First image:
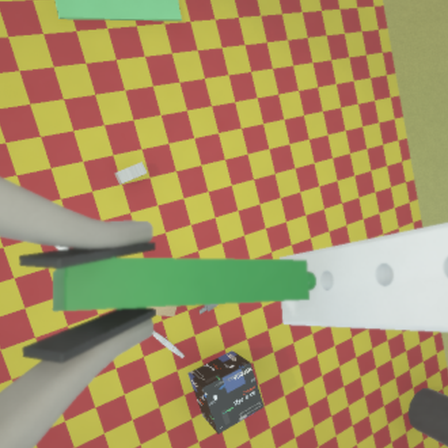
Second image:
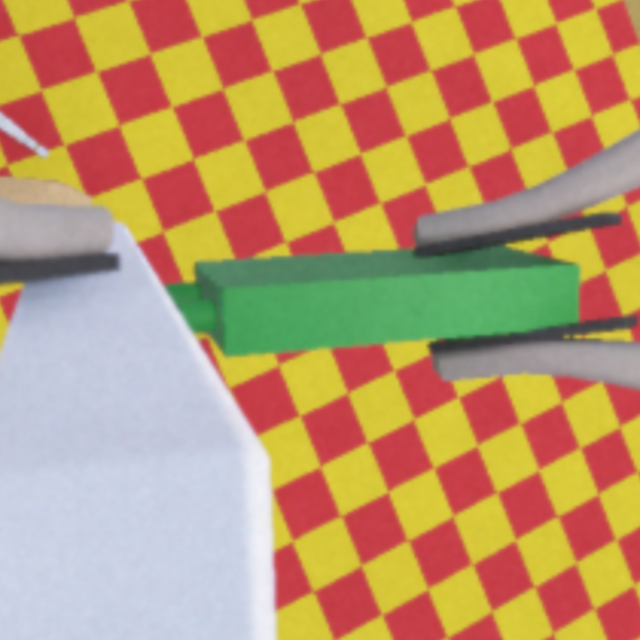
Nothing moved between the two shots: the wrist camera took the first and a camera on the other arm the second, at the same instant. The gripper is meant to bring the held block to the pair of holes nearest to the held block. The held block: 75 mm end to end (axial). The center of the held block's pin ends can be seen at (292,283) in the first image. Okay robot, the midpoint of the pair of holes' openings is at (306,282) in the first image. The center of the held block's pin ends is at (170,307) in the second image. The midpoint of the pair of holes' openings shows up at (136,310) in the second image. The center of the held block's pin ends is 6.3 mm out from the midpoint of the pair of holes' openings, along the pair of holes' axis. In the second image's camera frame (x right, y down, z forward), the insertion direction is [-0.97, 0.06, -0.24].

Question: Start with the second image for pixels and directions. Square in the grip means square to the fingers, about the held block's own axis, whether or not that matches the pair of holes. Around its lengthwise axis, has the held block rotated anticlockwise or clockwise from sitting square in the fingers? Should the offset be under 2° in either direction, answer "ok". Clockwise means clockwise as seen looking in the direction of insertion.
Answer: Anticlockwise

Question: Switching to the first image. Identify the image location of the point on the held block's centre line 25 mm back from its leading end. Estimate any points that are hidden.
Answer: (228,284)

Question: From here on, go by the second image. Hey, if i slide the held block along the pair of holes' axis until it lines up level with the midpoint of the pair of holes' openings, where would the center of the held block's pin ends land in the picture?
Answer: (136,310)

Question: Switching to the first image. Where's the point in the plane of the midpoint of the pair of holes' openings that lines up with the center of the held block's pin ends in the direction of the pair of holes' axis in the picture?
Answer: (307,282)

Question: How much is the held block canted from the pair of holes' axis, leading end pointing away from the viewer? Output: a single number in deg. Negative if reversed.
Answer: 0

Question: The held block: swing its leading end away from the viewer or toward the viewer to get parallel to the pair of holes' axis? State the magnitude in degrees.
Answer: 0°
